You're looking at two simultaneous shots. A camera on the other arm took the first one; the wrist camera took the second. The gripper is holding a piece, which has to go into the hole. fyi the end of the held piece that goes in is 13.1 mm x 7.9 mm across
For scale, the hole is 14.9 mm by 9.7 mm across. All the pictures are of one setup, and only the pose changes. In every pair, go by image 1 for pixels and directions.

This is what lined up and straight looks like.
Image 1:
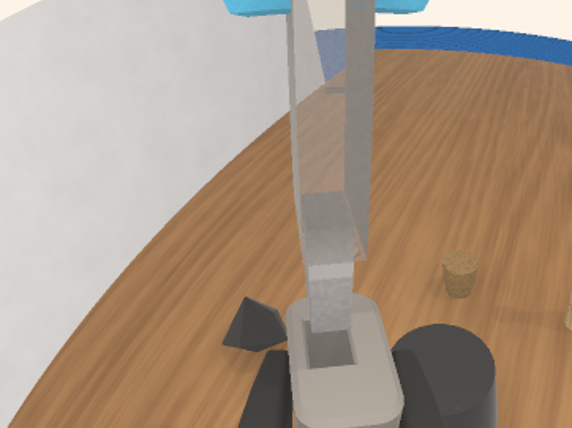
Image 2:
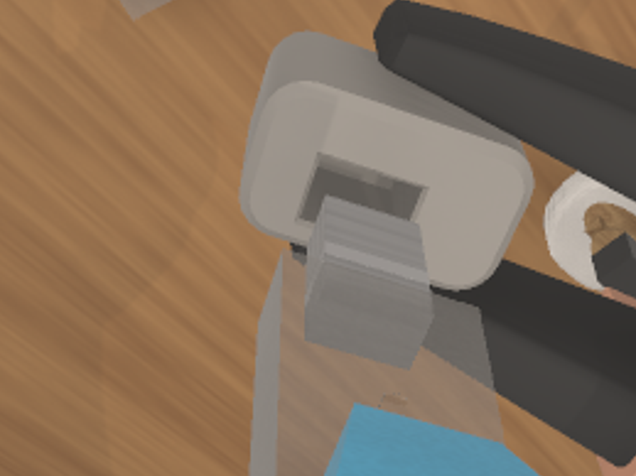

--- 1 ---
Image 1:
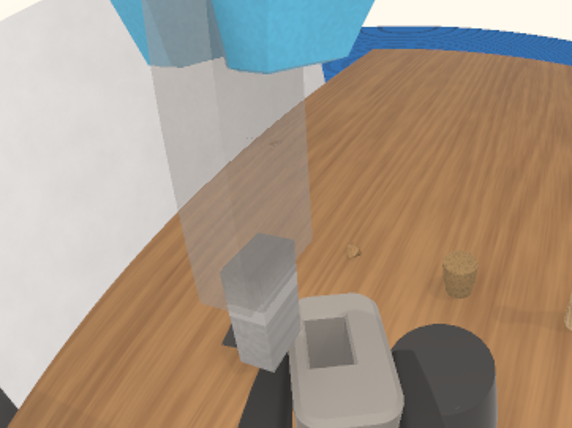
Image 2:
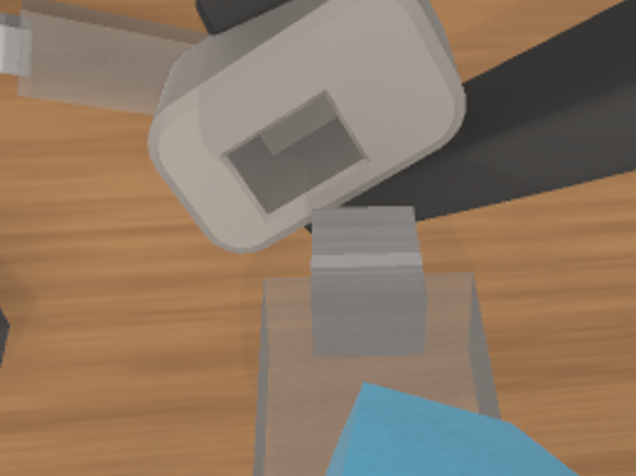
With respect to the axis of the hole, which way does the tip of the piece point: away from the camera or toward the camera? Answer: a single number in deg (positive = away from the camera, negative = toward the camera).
0.0

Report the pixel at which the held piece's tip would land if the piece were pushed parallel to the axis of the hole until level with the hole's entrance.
[273, 353]

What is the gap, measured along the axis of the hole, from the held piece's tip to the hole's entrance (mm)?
2.4 mm
